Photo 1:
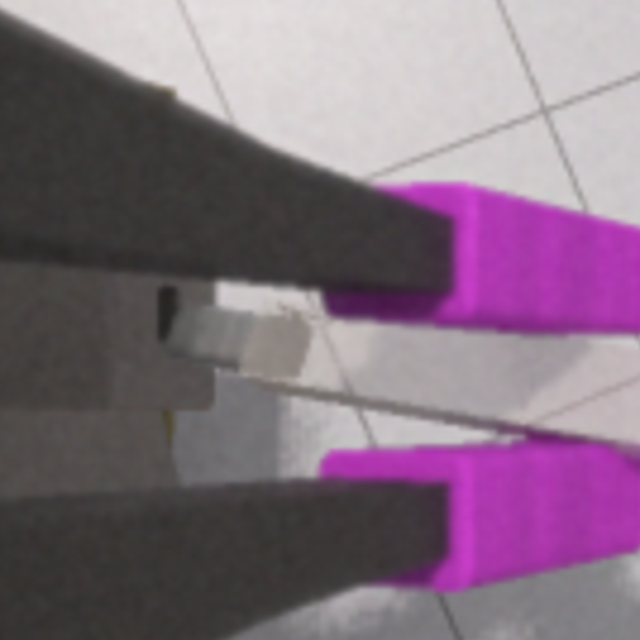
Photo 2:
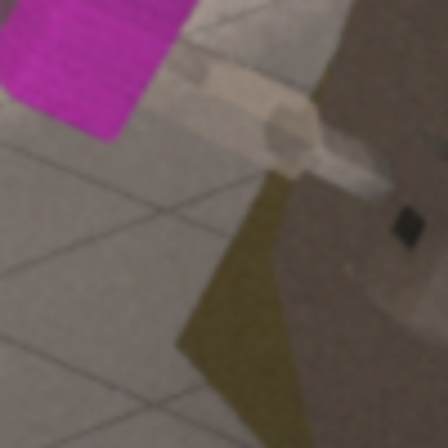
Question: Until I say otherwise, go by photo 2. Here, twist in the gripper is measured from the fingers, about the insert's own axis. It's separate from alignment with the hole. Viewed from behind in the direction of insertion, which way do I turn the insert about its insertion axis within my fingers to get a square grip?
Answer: Anticlockwise
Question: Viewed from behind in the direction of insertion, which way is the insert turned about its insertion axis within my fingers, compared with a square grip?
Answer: Clockwise
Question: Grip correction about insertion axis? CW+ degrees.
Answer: -20°
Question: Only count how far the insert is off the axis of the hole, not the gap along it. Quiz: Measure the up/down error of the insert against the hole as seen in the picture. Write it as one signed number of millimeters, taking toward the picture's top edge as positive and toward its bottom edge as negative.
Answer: +3 mm
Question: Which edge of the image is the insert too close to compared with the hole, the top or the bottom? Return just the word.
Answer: top
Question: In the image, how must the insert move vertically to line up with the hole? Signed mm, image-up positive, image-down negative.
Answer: -3 mm
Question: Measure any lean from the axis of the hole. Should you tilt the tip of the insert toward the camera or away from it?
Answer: away
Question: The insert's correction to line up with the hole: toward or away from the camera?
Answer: Toward
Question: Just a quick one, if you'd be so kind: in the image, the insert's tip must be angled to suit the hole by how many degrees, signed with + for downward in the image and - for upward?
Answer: -5°
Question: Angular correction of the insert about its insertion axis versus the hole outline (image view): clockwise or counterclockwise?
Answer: counterclockwise
